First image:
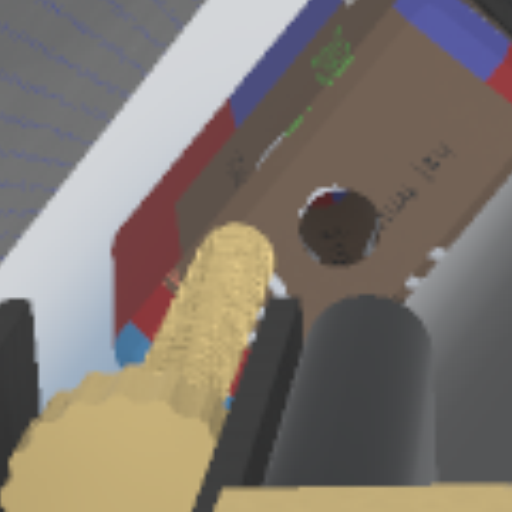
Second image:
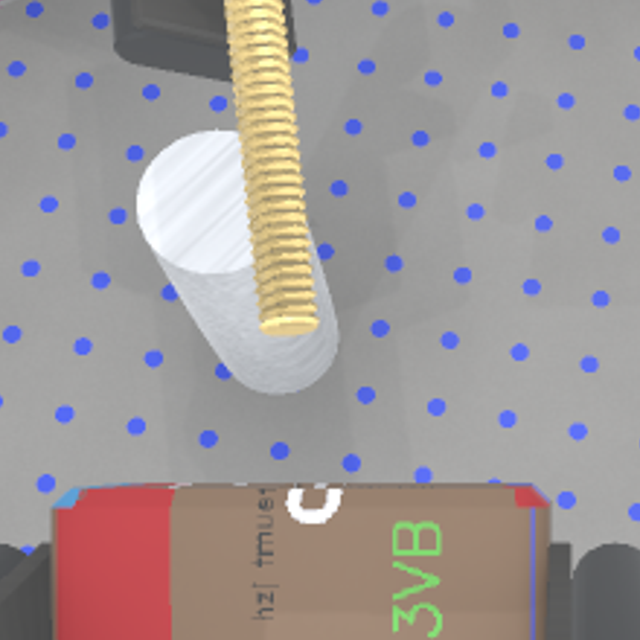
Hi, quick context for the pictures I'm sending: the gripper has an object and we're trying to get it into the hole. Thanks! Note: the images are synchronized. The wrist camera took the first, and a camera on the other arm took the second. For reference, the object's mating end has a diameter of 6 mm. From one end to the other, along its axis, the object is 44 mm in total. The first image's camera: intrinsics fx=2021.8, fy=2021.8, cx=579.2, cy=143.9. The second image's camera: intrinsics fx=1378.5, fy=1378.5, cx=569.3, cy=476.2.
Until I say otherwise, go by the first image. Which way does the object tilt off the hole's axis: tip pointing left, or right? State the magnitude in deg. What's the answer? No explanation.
11° right

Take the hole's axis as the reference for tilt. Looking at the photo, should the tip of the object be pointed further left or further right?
It should be pointed further left.

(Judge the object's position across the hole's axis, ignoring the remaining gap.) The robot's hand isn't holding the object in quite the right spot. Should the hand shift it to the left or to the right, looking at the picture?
It should shift it to the right.

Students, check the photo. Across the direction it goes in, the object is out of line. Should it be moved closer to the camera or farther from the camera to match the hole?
Farther
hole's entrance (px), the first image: [340, 228]
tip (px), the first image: [237, 258]
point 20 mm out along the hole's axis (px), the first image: [369, 307]
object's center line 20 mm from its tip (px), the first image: [195, 354]
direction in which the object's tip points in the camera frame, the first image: [-0.02, -0.27, 0.96]
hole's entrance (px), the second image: [314, 485]
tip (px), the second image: [289, 329]
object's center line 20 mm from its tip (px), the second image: [268, 135]
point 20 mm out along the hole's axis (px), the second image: [313, 266]
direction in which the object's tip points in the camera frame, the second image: [0.13, 0.98, -0.13]
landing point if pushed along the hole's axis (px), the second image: [290, 482]
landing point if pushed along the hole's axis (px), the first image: [225, 201]

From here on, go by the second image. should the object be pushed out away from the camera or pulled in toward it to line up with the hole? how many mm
pulled in toward the camera, 9.8 mm

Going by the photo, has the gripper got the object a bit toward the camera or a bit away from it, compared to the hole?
A bit away from the camera, 9.8 mm.
